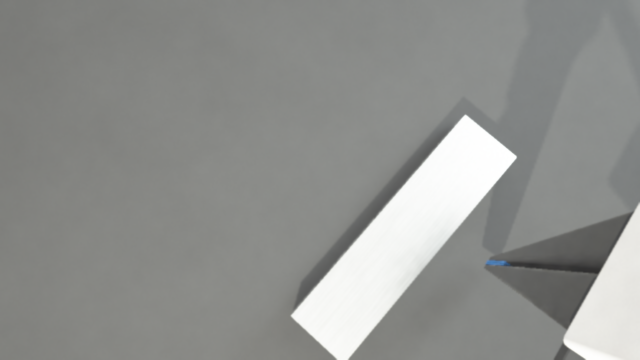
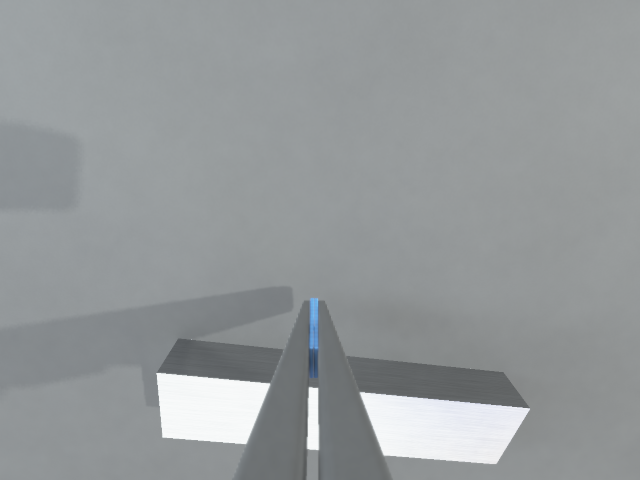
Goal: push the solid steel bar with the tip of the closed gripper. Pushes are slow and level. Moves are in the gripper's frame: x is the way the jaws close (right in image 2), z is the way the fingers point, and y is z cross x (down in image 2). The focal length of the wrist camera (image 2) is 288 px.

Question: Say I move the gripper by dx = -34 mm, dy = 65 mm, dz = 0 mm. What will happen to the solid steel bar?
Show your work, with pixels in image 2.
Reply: The push goes from (314, 311) to (246, 415).
In image 2, it goes mostly down.
The center of mass is at (341, 403). Projected to the push's height, it's at (342, 409).
The push's line passes left of the center of mass.
Pushing down, left of the center of mass, turns it counterclockwise.
Answer: It slides, and turns counterclockwise by about 25° (seen from above).
